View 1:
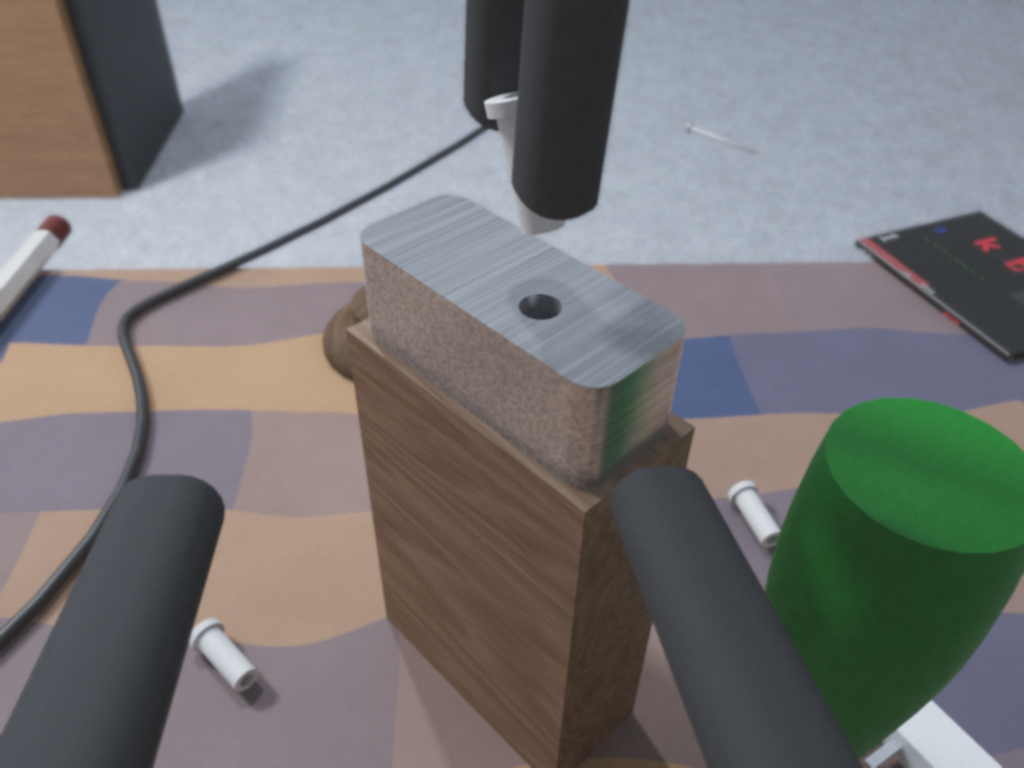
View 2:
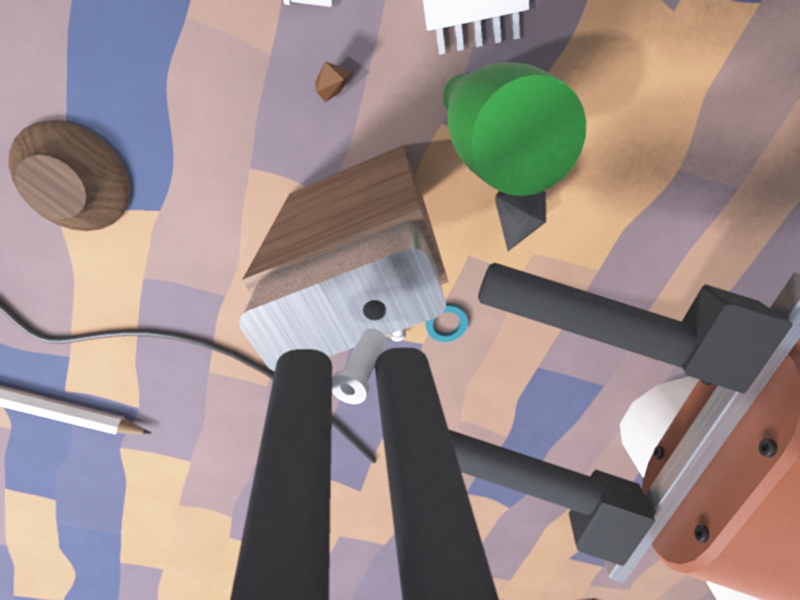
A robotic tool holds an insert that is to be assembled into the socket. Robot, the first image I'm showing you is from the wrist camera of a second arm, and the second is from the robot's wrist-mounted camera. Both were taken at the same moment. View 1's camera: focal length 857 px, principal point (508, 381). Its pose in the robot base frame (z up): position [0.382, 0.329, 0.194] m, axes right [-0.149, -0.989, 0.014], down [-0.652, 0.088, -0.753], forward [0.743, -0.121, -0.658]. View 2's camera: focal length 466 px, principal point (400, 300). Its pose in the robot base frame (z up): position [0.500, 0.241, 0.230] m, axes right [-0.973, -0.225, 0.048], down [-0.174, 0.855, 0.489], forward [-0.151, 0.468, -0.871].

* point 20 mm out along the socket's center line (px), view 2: (374, 351)
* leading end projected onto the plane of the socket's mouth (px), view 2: (374, 310)
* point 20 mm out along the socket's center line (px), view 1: (545, 189)
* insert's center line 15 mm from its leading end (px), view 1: (521, 121)
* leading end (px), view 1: (543, 227)
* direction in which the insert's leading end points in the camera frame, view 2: [0.28, -0.57, 0.77]

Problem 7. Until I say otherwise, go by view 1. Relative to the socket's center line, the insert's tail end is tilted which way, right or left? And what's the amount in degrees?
left, 14 degrees

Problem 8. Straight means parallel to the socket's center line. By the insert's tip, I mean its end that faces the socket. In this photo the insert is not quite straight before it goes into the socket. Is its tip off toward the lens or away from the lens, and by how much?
Toward the lens, 15°

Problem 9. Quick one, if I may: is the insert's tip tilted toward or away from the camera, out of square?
Toward
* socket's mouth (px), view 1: (540, 306)
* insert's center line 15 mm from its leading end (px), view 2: (353, 378)
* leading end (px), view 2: (374, 338)
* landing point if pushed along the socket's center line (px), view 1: (539, 306)
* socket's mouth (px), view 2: (374, 310)
